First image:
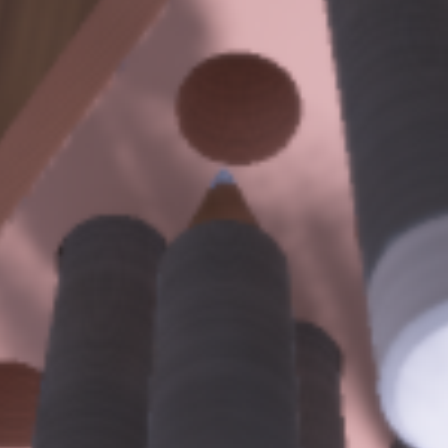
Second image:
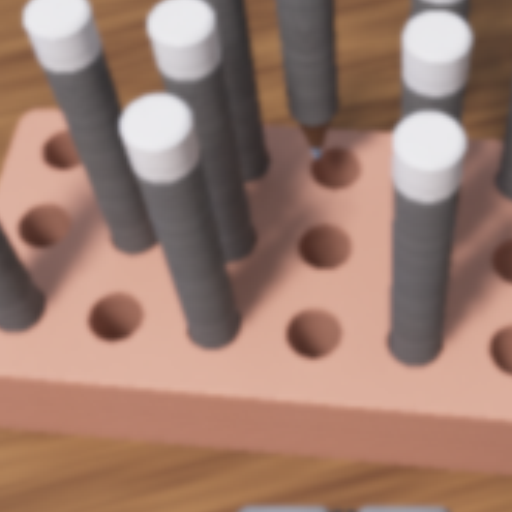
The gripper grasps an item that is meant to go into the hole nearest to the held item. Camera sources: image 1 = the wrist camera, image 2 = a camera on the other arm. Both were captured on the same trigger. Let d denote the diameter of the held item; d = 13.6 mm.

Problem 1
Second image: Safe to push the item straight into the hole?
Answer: No. Shift the item 5 mm to the right. Then push it straight in.
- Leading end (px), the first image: [224, 173]
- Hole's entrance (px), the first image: [238, 109]
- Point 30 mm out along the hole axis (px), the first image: [240, 237]
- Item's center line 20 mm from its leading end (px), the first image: [224, 263]
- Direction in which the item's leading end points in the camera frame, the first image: [0.00, -0.56, 0.83]
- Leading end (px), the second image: [317, 156]
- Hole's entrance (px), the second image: [335, 168]
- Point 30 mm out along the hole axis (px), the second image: [332, 101]
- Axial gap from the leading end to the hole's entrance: 7 mm
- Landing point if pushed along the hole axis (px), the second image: [318, 171]
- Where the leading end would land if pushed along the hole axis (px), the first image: [224, 145]
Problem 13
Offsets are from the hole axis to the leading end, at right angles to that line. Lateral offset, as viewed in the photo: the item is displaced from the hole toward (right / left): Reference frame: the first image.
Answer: Left
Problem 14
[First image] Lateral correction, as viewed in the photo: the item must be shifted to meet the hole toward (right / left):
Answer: Right
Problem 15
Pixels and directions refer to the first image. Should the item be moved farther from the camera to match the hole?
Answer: No
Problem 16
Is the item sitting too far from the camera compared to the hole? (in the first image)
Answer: Yes
